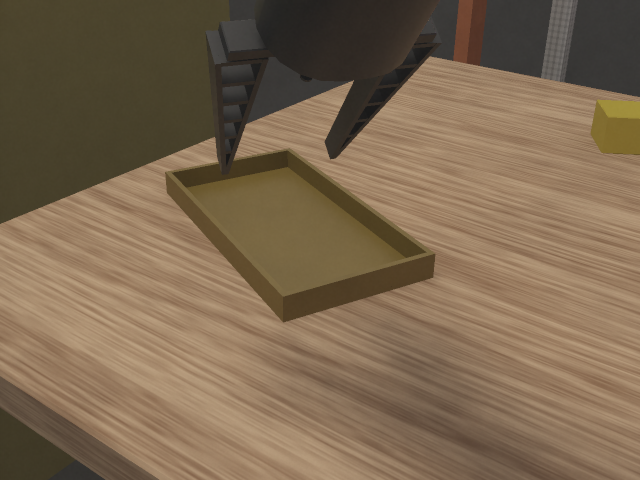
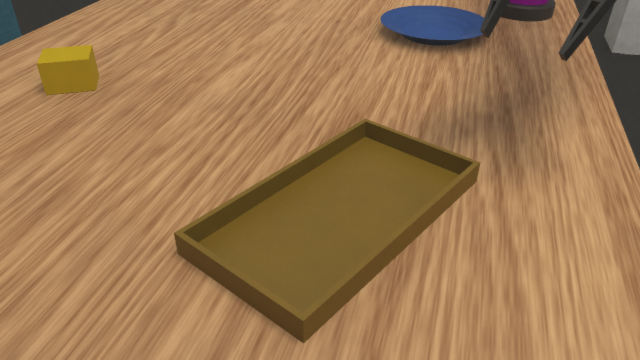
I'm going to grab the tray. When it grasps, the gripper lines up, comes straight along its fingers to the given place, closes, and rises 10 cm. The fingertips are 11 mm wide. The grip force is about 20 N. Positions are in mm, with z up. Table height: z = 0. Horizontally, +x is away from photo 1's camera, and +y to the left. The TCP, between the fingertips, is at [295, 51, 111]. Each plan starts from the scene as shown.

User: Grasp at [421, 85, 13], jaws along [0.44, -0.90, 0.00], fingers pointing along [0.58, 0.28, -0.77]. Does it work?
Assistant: Yes

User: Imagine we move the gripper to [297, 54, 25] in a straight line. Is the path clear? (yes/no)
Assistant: yes

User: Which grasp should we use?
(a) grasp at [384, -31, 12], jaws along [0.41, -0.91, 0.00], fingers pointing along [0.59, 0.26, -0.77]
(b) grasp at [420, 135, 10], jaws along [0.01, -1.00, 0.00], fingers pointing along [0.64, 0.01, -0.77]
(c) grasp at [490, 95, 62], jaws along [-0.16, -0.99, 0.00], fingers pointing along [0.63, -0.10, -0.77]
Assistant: (a)

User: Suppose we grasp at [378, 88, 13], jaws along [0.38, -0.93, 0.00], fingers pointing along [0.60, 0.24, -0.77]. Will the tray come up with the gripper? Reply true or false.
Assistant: true

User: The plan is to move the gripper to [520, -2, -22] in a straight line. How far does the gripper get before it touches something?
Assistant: About 210 mm

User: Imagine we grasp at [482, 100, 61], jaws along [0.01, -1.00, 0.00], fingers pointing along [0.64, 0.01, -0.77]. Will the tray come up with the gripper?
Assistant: No.
